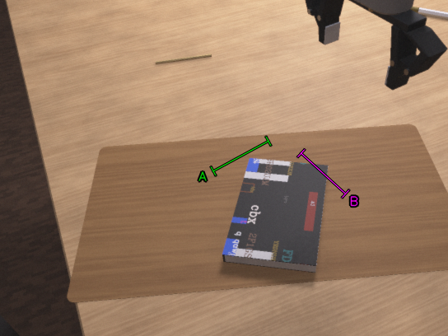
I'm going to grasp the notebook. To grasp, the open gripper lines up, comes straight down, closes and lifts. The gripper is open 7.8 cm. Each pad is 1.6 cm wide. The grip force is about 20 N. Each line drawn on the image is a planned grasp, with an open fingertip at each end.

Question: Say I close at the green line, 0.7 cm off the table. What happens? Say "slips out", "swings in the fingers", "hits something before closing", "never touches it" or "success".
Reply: never touches it
